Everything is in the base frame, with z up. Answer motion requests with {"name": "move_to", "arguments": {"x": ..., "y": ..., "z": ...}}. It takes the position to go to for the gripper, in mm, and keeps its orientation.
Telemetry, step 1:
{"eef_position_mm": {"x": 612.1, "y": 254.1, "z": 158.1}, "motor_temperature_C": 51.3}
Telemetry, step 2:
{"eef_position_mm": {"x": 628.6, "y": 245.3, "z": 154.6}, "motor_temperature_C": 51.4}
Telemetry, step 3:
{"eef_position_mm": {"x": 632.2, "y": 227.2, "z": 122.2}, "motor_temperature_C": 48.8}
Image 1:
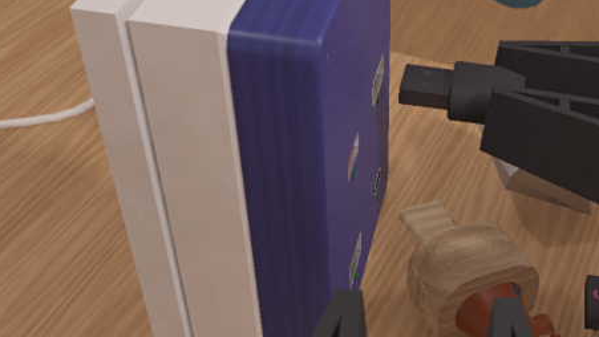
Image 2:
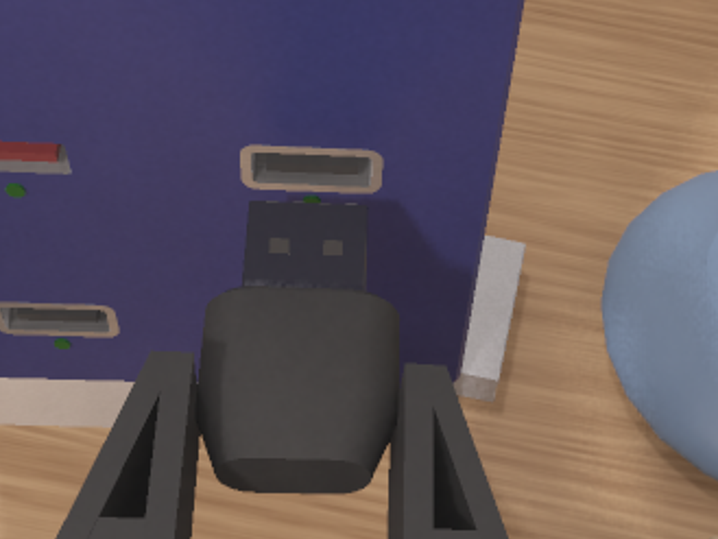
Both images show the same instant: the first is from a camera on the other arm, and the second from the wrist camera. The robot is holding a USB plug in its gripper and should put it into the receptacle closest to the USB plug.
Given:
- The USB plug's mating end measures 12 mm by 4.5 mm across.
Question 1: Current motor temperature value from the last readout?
48.8 C
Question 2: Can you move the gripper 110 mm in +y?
{"name": "move_to", "arguments": {"x": 632.2, "y": 337.2, "z": 122.2}}
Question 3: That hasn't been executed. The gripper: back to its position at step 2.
{"name": "move_to", "arguments": {"x": 628.6, "y": 245.3, "z": 154.6}}
